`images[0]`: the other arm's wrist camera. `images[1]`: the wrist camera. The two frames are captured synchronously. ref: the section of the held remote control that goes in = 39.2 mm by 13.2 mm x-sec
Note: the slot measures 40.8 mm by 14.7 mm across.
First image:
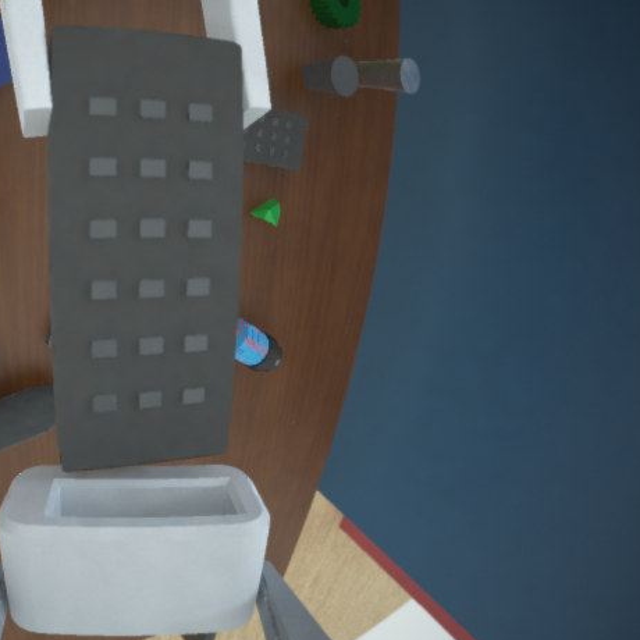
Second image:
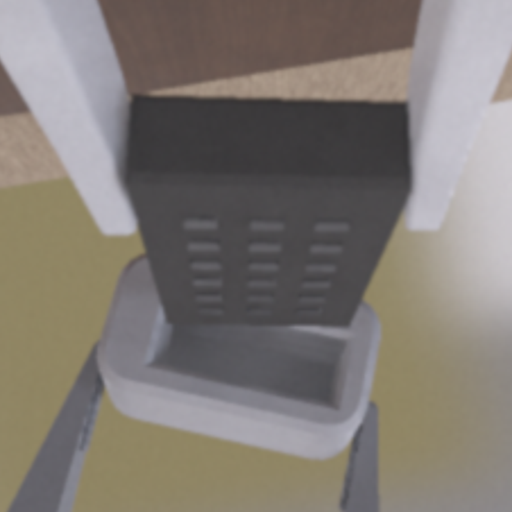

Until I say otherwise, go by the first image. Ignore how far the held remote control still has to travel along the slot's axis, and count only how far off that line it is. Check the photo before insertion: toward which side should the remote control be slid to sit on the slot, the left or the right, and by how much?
The right, 1.0 mm
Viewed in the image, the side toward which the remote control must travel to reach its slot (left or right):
Right
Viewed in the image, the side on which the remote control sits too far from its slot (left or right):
Left
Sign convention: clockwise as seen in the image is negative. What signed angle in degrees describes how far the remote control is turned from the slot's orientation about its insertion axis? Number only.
12.0
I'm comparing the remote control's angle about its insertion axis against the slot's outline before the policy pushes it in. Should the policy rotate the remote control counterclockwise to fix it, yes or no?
No.
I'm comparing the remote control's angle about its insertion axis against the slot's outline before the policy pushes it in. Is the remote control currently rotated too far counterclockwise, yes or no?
Yes.
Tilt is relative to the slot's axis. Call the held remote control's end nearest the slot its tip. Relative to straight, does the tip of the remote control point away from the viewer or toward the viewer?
away
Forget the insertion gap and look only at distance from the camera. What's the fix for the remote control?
Move it toward the camera.
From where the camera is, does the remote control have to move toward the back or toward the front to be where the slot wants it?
front
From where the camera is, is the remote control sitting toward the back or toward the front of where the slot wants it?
back
